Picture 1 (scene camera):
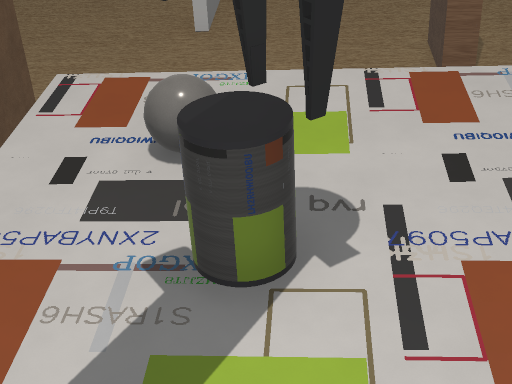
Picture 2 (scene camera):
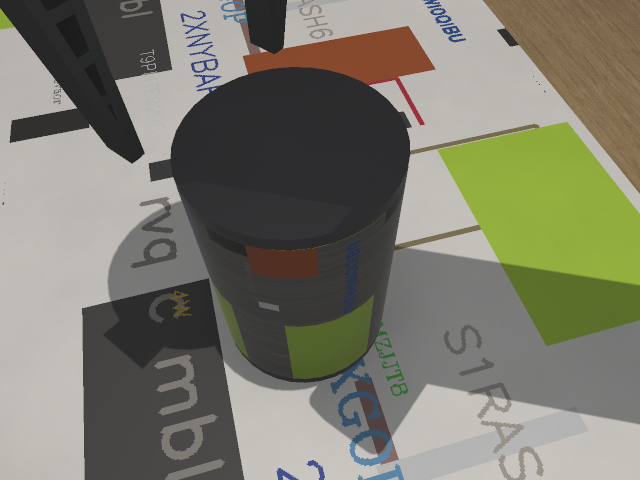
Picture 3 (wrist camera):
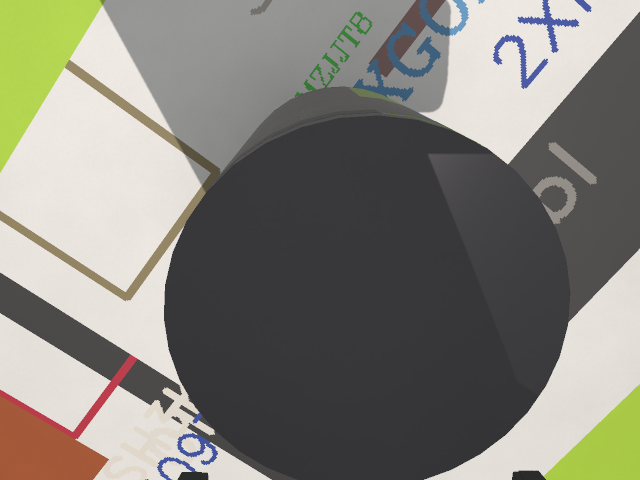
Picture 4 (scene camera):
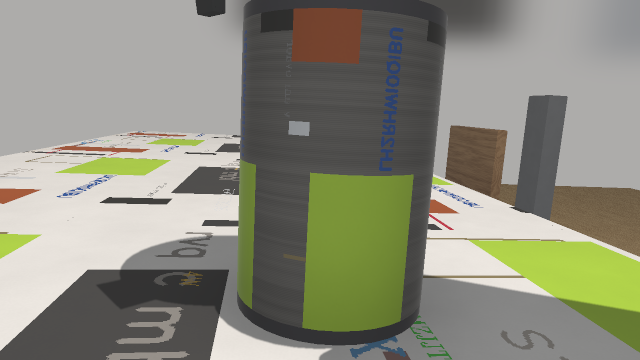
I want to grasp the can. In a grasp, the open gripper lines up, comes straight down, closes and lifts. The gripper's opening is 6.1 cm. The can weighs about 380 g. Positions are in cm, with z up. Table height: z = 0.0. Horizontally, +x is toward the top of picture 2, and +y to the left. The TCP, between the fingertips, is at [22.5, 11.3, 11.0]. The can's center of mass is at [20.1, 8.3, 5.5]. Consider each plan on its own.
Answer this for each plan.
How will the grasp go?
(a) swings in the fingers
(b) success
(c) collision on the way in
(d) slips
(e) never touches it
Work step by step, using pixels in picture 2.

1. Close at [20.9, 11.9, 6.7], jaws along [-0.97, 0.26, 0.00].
Open fingertips: [173, 274] and [232, 153]
Their height above the table: 6.7 cm
Way in: clear.
The fingers overlap it by 4.3 cm from their tips.
They meet a corner or a slope.
That's too steep for friction to hold.
Answer: d

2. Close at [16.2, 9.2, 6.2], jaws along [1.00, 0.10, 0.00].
Open fingertips: [266, 251] and [274, 414]
Their height above the table: 6.2 cm
Way in: a finger hits the can at [269, 161].
Answer: c
